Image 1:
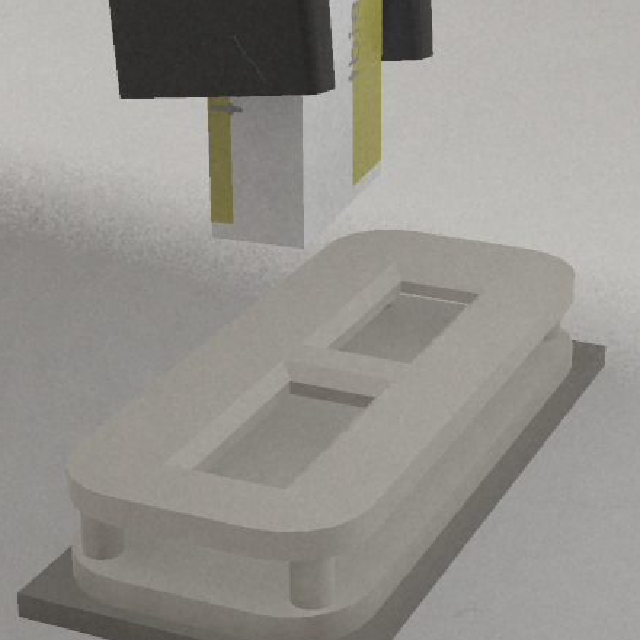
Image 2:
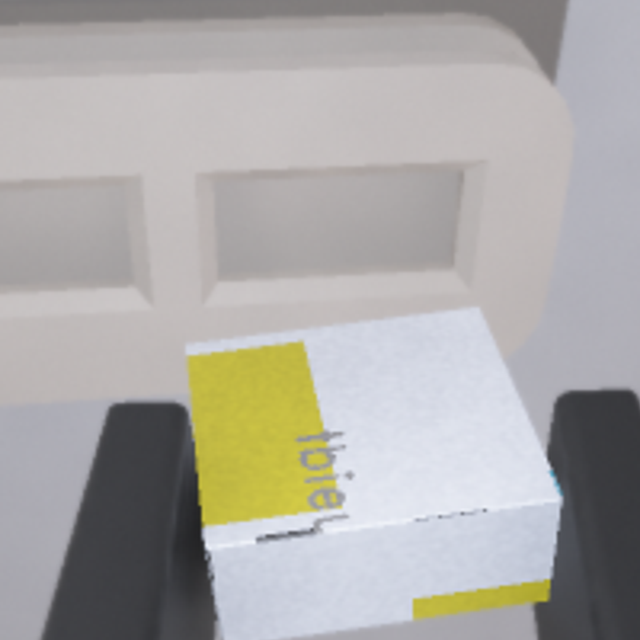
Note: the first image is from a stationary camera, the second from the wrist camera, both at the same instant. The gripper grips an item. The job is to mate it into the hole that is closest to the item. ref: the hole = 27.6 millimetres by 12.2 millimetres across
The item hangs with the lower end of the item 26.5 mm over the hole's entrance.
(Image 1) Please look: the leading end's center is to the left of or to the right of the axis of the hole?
right

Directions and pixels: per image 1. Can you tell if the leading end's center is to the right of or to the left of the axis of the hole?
right

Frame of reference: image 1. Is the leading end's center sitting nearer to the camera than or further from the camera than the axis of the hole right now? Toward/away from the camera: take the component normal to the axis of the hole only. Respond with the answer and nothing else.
further

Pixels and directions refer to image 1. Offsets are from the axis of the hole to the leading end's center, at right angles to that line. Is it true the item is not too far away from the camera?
No

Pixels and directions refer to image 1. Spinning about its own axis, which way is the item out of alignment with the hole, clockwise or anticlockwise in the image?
It's out anticlockwise.

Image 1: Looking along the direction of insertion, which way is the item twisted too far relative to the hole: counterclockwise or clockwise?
counterclockwise
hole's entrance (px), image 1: [285, 420]
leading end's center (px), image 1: [300, 205]
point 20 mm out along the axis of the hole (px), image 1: [282, 269]
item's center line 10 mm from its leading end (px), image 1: [299, 125]
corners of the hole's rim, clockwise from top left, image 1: [187, 459], [290, 368], [376, 384], [280, 479]
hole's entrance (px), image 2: [341, 235]
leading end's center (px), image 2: [335, 375]
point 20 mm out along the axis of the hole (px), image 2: [372, 335]
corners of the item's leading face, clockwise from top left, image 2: [185, 343], [478, 305], [473, 405], [201, 441]
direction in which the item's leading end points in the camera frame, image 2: [-0.14, -0.69, 0.71]
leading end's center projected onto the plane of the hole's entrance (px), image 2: [300, 236]
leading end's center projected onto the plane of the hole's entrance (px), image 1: [303, 405]

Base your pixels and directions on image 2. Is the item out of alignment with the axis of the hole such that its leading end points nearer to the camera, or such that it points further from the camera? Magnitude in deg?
0.0°
